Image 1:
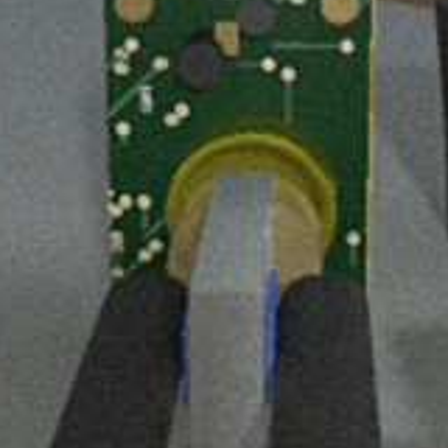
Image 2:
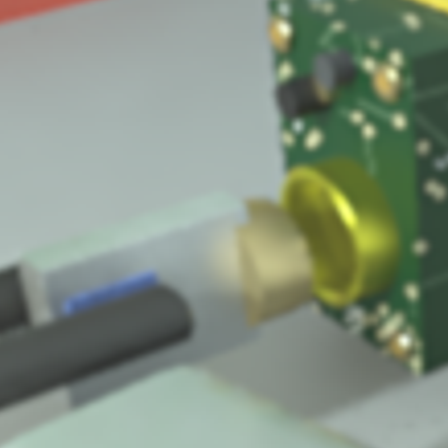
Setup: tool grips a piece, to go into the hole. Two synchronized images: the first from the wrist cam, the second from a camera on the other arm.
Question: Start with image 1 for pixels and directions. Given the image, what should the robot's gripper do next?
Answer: It's lined up and straight, so push it straight in.
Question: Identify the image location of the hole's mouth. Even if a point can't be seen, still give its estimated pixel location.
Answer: (251, 215)
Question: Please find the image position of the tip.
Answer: (248, 237)
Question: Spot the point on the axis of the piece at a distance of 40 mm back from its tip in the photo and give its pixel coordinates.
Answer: (231, 362)
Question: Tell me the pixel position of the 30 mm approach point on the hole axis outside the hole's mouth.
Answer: (240, 295)
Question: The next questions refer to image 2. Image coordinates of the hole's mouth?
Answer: (318, 239)
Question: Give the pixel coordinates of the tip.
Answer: (279, 253)
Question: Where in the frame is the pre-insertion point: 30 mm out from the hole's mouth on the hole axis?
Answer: (186, 285)
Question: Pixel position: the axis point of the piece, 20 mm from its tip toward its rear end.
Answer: (190, 284)
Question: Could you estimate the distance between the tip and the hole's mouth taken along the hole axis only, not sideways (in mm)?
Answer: 9 mm
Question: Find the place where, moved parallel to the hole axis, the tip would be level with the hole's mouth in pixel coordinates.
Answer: (318, 239)
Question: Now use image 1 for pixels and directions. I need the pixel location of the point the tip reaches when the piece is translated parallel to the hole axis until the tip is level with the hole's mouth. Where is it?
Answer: (251, 215)
